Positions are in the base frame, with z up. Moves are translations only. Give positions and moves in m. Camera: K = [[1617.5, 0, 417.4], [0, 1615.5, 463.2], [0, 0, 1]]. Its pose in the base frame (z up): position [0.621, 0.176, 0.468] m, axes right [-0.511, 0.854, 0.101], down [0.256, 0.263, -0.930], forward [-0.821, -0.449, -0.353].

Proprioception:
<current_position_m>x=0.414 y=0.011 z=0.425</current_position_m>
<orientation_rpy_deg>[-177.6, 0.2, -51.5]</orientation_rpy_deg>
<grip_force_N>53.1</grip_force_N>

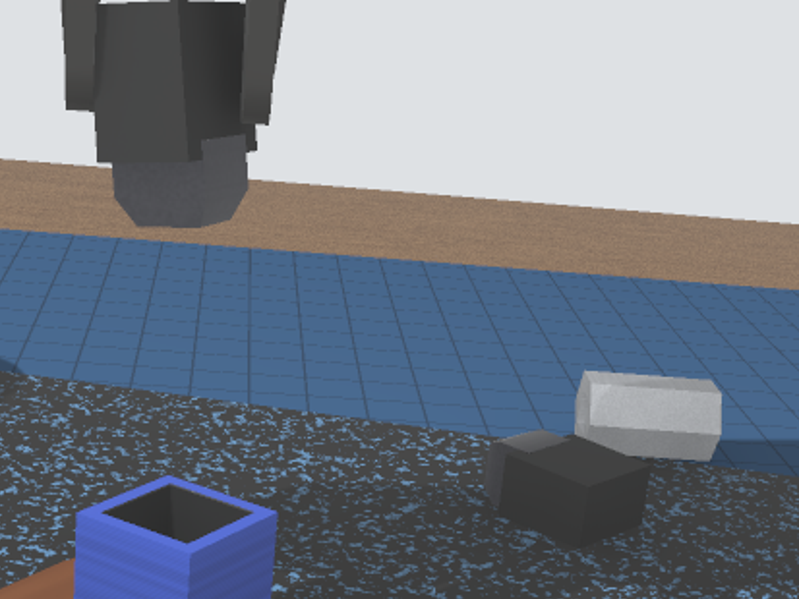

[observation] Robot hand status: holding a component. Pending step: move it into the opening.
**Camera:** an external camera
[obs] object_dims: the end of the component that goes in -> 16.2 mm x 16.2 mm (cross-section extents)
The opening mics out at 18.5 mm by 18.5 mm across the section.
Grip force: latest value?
53.1 N
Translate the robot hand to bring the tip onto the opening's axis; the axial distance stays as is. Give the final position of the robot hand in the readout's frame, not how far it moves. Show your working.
Now at x=0.414 y=0.011 z=0.425
Move by x=0.001 y=0.003 z=0.000
x: 0.414 + 0.001 = 0.415
y: 0.011 + 0.003 = 0.014
z: 0.425 + 0.000 = 0.425
Final answer: x=0.415 y=0.014 z=0.425
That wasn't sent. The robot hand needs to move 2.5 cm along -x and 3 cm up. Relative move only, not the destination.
x=-0.025 y=0.000 z=0.030
